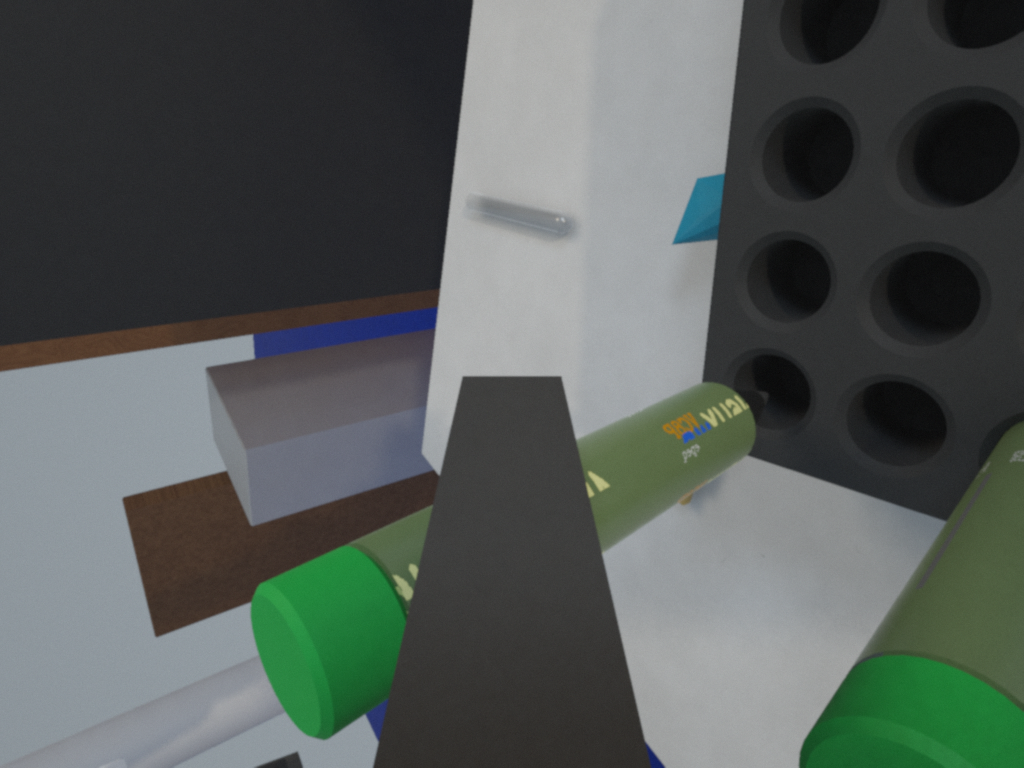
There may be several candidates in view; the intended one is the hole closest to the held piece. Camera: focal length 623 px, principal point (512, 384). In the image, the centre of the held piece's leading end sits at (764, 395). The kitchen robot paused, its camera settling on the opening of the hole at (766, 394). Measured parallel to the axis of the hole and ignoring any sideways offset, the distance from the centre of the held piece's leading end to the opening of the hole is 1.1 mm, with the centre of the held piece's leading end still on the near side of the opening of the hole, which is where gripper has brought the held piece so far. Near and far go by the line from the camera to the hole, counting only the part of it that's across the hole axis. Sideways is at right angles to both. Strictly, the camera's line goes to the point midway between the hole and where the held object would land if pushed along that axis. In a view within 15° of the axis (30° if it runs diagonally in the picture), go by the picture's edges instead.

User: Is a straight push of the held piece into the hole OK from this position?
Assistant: Yes. It's lined up and straight, so slide it straight in.
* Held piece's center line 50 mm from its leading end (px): (648, 460)
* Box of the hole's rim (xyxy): [729, 356, 807, 432]
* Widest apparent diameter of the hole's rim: 82 px
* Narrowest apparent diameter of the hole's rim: 72 px
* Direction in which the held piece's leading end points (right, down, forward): [0.71, -0.24, 0.66]
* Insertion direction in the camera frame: [0.71, -0.24, 0.66]
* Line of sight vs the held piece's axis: 29 deg
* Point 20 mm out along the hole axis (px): (727, 416)
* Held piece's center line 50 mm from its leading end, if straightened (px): (648, 461)
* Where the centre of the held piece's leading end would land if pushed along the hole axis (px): (766, 394)
